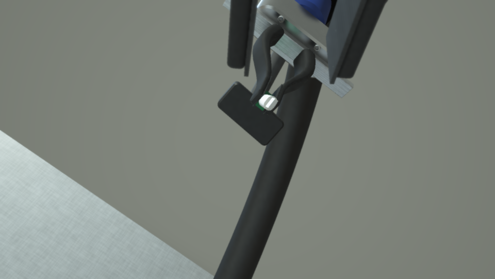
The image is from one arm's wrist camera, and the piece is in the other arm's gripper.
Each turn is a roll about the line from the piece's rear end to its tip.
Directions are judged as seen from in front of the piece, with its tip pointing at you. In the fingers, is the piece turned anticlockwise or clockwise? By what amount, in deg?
Clockwise, 2 degrees
